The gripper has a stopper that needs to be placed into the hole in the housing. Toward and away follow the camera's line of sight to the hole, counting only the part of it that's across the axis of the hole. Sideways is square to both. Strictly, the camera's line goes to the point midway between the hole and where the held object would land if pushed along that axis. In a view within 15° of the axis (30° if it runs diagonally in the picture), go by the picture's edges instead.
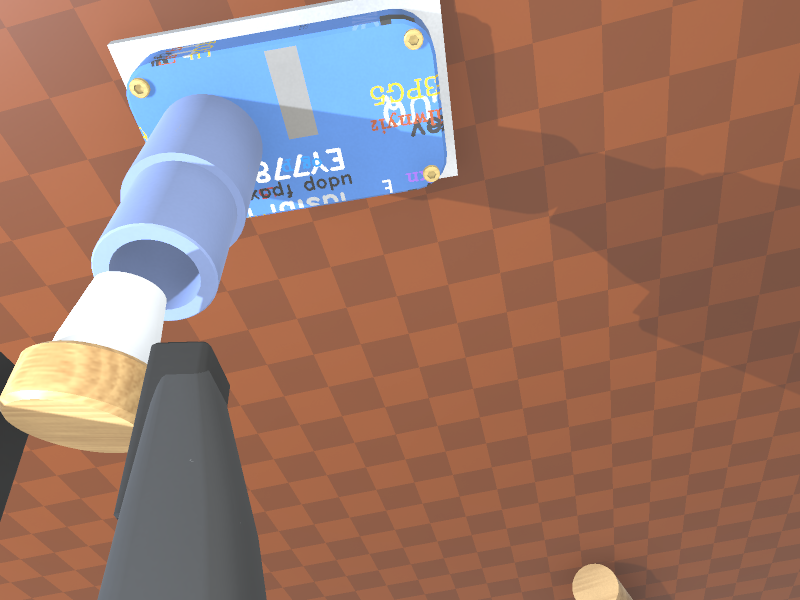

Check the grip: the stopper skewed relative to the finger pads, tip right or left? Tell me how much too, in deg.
6.0° right
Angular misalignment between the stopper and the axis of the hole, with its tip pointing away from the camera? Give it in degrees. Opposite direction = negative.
-18.1
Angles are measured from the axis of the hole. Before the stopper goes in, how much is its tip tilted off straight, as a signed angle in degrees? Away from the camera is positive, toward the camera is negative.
-18.1°
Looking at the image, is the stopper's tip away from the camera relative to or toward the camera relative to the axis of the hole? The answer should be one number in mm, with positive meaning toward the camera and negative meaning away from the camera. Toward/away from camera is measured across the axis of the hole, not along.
+2
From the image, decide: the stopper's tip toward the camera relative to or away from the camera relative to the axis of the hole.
toward
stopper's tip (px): [130, 292]
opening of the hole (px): [155, 276]
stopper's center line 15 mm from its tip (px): [103, 361]
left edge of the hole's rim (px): [110, 258]
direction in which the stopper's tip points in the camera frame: [0.06, -0.82, 0.56]
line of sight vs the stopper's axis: 60.1°
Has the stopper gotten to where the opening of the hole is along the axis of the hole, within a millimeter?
no
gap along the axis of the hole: 10 mm
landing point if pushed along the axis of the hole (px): [143, 262]
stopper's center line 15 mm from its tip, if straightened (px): [105, 346]
